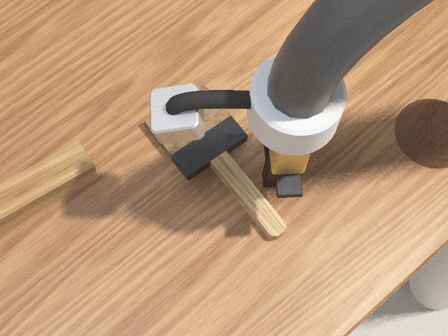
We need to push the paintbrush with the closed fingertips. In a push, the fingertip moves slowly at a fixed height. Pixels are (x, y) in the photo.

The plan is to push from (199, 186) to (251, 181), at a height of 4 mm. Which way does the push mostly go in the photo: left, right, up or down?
right

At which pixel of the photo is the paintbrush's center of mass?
(211, 150)

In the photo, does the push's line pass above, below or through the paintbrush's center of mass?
Below it

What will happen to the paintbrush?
It slides, and turns counterclockwise by about 20° (seen from above).
